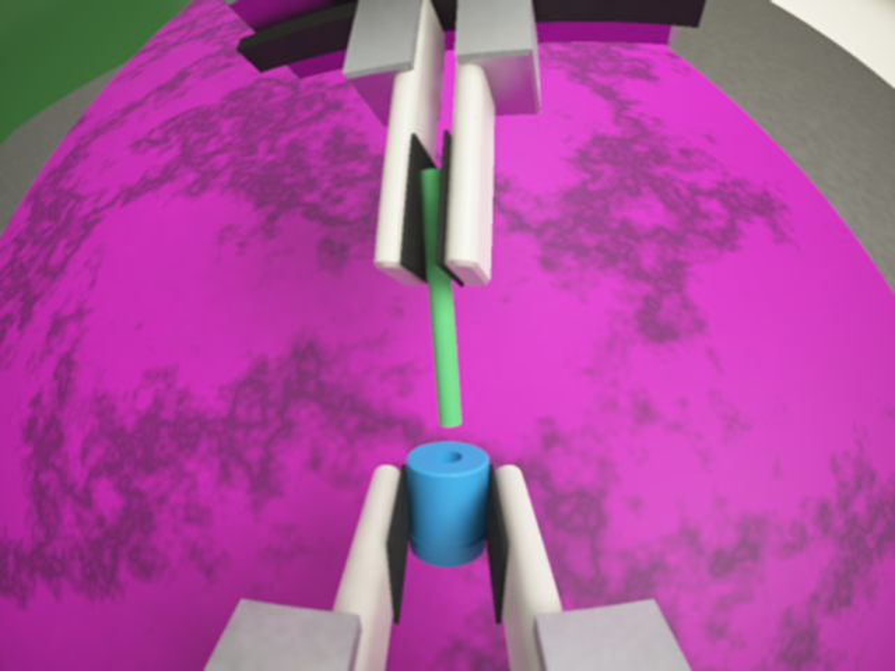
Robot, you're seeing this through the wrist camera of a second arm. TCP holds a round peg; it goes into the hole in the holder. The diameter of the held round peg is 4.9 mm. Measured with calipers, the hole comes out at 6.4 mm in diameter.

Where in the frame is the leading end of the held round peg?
(450, 423)
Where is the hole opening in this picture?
(447, 456)
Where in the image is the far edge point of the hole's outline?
(447, 450)
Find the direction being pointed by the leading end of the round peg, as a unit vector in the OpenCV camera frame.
[0.07, 0.99, 0.13]
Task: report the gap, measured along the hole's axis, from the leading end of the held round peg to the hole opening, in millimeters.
6.5
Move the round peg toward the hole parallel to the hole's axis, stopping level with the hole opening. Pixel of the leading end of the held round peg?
(450, 450)
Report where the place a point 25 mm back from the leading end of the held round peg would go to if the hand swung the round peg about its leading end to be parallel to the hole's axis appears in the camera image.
(450, 306)
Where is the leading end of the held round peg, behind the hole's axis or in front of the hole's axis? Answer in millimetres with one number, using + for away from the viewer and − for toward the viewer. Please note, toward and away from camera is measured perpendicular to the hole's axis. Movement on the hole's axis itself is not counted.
+3.2
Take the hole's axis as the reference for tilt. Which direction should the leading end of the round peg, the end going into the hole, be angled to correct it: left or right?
left
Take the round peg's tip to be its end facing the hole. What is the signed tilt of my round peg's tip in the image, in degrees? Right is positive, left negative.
4.1°
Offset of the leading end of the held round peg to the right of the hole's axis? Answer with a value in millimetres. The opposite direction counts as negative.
+0.5
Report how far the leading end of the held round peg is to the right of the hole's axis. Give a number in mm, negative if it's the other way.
+0.5
